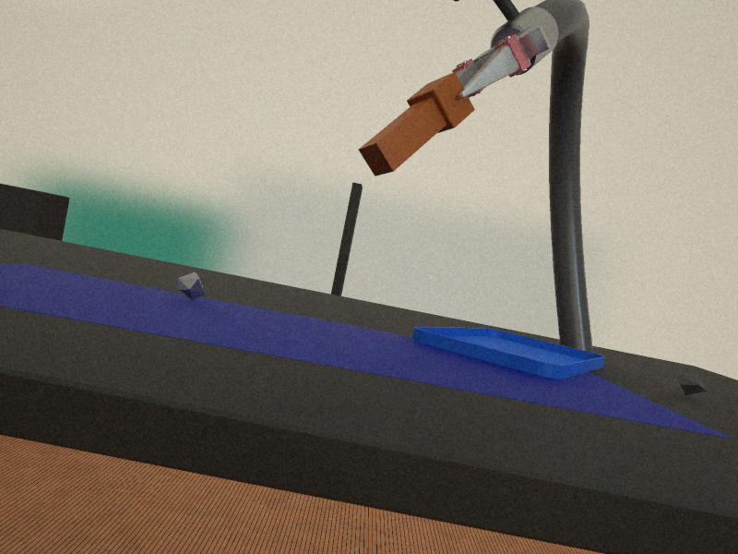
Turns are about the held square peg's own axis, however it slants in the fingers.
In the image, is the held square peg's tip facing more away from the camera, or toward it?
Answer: toward
